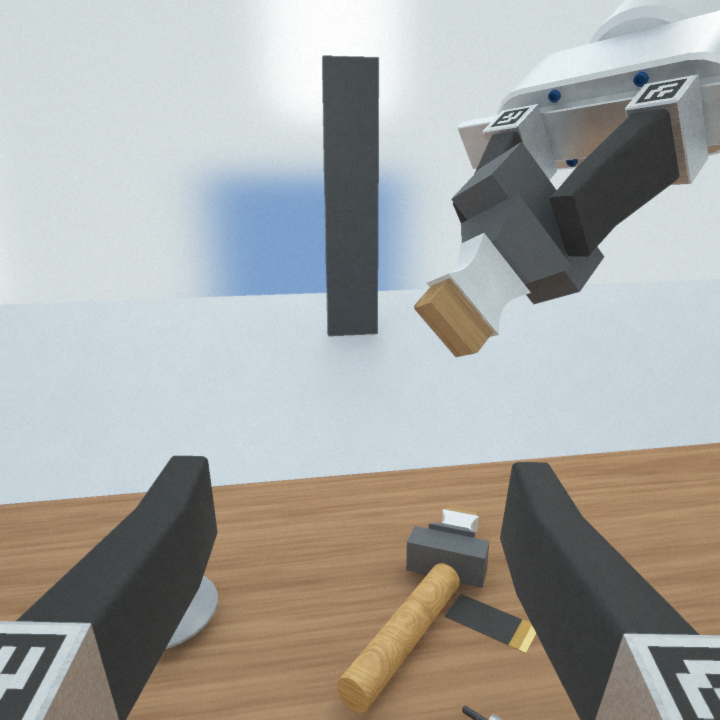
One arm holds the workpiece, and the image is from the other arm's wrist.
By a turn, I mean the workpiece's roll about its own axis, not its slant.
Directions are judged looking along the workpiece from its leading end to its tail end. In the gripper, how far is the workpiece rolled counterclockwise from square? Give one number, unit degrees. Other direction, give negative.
22
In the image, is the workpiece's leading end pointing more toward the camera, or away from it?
Toward
